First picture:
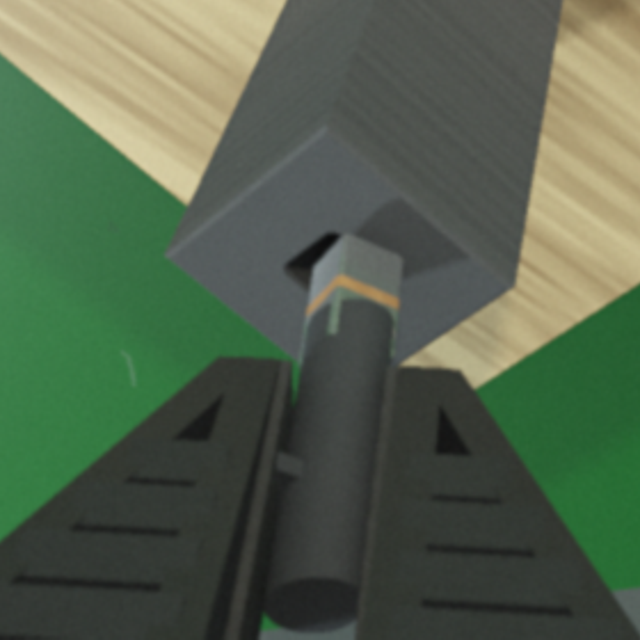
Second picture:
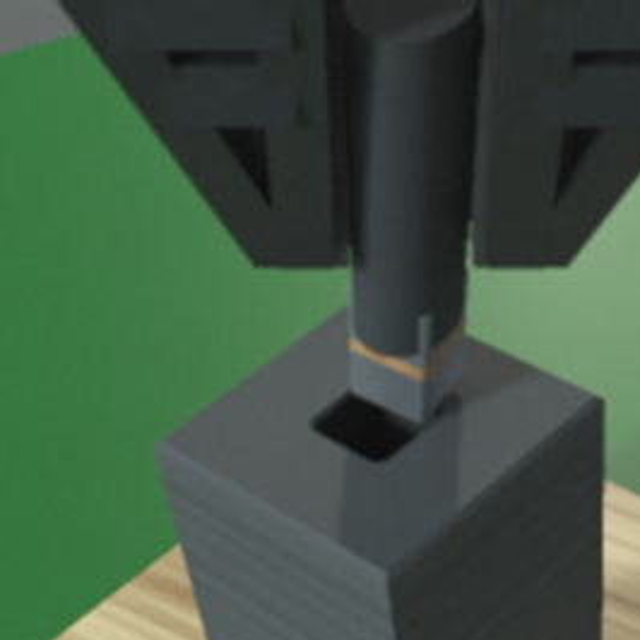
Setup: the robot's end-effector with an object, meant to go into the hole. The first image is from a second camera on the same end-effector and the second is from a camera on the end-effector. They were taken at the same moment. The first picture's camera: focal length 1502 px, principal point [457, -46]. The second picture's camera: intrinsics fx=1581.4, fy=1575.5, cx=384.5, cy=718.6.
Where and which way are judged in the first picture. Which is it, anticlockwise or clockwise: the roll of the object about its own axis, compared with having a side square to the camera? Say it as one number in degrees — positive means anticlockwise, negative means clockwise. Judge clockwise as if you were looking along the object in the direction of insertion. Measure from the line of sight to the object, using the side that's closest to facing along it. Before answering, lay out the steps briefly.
Across its tip, its midline runs from [328, 249] to [388, 274]
Square to the camera, that would run from [324, 257] to [392, 266]
So it's rolled about 25° clockwise
=> -25
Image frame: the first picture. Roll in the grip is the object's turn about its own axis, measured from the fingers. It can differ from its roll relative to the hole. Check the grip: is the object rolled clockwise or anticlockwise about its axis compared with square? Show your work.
Across its tip, its midline runs from [328, 249] to [388, 274]
Square in the fingers, that would run from [324, 260] to [392, 263]
So it's rolled about 31° clockwise
=> Clockwise
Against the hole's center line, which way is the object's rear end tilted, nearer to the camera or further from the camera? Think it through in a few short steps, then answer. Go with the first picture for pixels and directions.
If it were straight, the object would be seen about 43° from end-on
It's seen about 52° from end-on
Its rear end leans 52 - 43 = 9° further from the camera, so its tip points nearer to the camera
=> Further
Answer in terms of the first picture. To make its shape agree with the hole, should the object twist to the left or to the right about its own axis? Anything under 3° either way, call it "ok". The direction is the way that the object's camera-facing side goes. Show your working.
Across its tip, its midline runs from [328, 249] to [388, 274]
Matched to the hole, that would run from [332, 245] to [384, 277]
So it's rolled about 11° to the left
=> Right
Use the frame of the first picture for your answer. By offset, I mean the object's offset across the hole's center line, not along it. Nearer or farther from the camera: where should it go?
farther
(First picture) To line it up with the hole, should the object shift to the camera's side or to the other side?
the other side
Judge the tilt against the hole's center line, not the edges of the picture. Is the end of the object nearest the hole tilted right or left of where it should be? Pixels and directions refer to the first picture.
left
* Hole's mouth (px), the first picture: [335, 273]
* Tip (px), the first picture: [358, 261]
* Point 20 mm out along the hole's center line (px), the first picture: [272, 471]
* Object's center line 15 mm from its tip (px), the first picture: [336, 431]
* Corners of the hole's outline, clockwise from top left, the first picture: [283, 269], [332, 231], [389, 278], [338, 314]
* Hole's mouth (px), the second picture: [376, 417]
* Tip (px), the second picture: [407, 382]
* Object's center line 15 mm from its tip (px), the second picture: [410, 196]
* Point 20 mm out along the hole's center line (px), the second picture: [337, 122]
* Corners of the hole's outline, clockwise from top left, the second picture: [308, 424], [374, 374], [445, 410], [379, 463]
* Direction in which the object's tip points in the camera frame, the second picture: [0.00, 0.49, 0.87]
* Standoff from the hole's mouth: 0.8 mm
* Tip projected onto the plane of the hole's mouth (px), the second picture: [408, 392]
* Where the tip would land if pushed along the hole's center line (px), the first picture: [360, 255]
